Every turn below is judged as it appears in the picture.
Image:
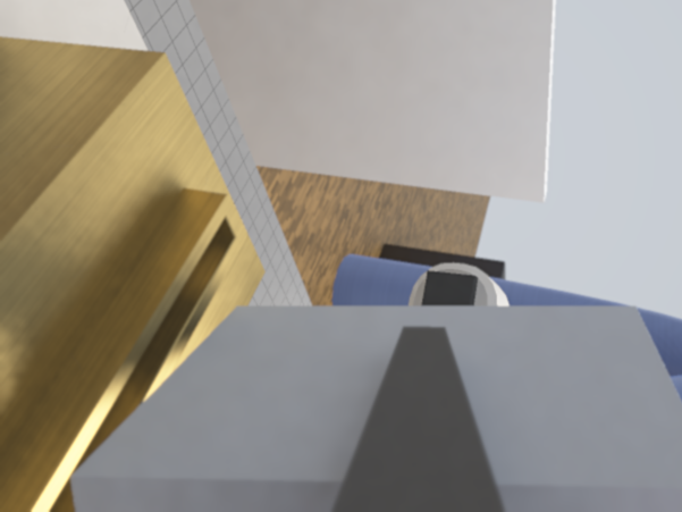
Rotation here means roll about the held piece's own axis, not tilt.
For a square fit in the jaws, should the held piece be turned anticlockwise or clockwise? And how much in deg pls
anticlockwise, 10°
